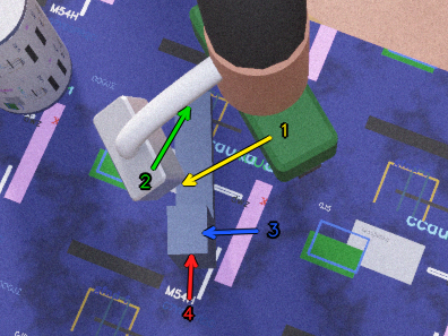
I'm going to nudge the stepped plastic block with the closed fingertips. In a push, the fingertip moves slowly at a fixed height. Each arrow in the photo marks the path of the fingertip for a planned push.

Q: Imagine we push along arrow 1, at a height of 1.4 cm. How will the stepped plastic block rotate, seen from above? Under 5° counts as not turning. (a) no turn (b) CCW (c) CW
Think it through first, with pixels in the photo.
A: The push goes from [270, 137] to [184, 183].
In the photo, it goes mostly left.
The center of mass is at [193, 201].
The push's line passes above the center of mass.
Pushing left, above the center of mass, turns it counterclockwise.
Answer: b
